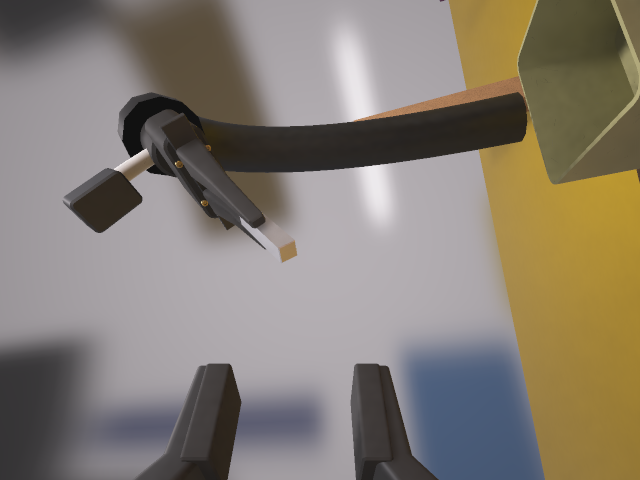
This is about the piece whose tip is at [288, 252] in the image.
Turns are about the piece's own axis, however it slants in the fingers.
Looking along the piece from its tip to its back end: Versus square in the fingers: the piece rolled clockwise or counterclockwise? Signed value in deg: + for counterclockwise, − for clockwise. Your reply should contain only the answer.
-14

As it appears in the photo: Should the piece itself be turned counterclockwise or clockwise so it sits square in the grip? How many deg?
counterclockwise, 14°

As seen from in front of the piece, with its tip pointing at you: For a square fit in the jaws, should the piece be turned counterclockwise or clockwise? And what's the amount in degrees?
counterclockwise, 14°

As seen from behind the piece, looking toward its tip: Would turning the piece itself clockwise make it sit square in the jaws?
yes
